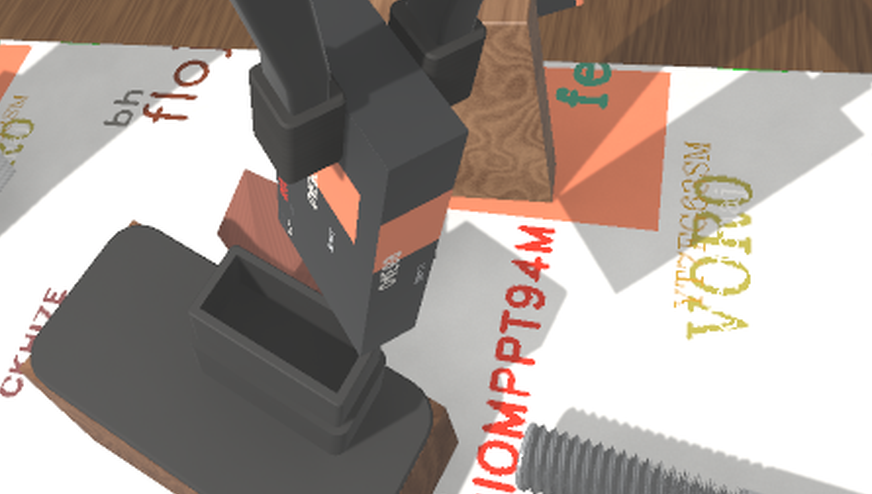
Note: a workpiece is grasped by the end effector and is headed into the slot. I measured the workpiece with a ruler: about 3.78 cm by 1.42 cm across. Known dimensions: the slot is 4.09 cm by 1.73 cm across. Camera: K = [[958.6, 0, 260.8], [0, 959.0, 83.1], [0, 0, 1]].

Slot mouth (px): [284, 321]
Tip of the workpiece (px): [344, 272]
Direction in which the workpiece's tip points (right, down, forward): [0.04, 0.56, 0.83]
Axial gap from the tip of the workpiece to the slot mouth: 26.2 mm
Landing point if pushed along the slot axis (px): [341, 310]
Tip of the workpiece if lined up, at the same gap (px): [281, 283]
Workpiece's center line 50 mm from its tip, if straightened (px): [351, 172]
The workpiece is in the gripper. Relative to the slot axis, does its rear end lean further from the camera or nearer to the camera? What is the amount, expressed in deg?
Further, 1 degree
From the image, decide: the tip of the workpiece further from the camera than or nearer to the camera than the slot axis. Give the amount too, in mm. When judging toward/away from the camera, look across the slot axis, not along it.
Further, 2.9 mm
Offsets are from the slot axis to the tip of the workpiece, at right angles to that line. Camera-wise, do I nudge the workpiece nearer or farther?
nearer
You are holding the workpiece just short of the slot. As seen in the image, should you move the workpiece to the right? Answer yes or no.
No
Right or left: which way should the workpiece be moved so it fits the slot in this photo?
left
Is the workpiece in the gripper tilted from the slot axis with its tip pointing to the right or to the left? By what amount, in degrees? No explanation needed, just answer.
Left, 1 degree
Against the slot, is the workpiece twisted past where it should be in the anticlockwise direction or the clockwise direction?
clockwise
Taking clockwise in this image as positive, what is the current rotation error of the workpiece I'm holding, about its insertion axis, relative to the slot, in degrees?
+29°
